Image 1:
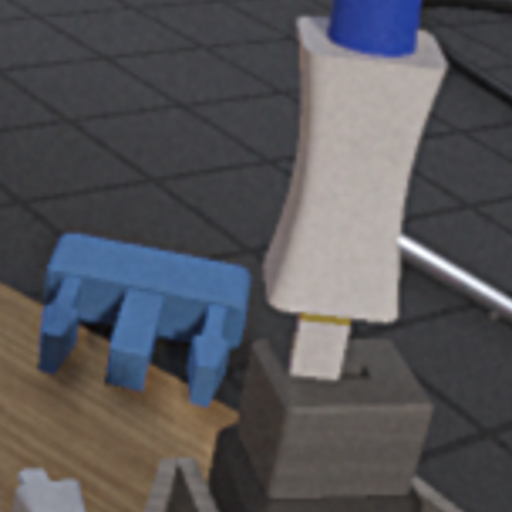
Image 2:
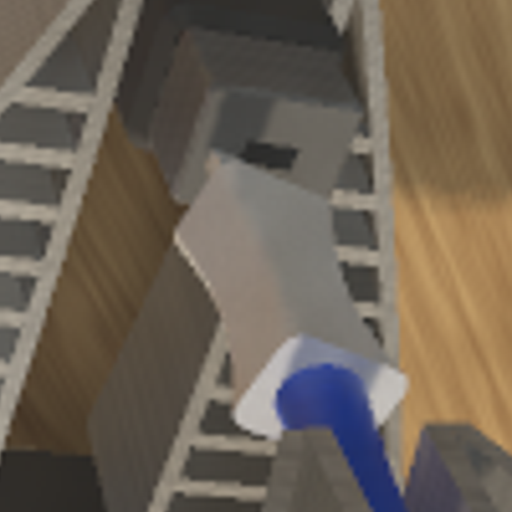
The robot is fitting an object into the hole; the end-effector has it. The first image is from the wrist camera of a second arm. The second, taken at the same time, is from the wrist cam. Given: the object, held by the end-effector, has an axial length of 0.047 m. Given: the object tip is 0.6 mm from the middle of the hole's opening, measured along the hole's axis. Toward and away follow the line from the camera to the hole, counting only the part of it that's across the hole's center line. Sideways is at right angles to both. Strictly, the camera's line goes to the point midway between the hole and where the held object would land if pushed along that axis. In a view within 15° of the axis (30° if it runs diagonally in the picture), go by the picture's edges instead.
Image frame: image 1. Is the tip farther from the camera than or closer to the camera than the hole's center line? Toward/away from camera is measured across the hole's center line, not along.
Closer
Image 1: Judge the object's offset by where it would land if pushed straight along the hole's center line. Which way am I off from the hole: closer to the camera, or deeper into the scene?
Closer to the camera.
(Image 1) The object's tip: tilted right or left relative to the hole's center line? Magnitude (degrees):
Right, 0.9 degrees
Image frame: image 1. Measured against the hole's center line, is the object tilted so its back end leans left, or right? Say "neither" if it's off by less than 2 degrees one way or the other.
neither
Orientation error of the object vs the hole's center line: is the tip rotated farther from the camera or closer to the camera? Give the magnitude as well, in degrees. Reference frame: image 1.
Farther, 1.2 degrees
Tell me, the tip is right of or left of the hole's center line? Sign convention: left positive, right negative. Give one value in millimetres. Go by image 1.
2
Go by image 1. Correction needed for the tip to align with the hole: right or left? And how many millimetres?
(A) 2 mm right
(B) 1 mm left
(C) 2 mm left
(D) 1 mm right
A
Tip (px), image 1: x=313, y=371
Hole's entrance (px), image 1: x=343, y=370
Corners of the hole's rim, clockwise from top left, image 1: x=314, y=364, x=363, y=363, x=371, y=377, x=322, y=378
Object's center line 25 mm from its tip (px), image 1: x=366, y=73
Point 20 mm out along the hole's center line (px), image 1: x=391, y=139
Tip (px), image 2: x=230, y=165
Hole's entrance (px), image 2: x=269, y=156
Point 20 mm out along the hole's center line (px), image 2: x=344, y=316
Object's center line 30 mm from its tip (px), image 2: x=331, y=426
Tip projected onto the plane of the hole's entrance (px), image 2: x=228, y=161
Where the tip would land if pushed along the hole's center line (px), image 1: x=312, y=377
